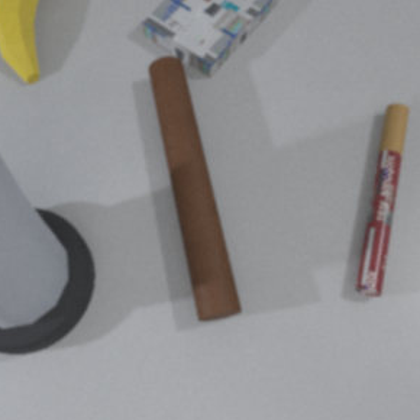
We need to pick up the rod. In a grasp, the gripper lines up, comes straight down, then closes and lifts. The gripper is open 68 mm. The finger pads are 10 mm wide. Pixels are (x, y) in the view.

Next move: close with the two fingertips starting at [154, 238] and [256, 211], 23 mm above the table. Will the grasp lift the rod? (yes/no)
no
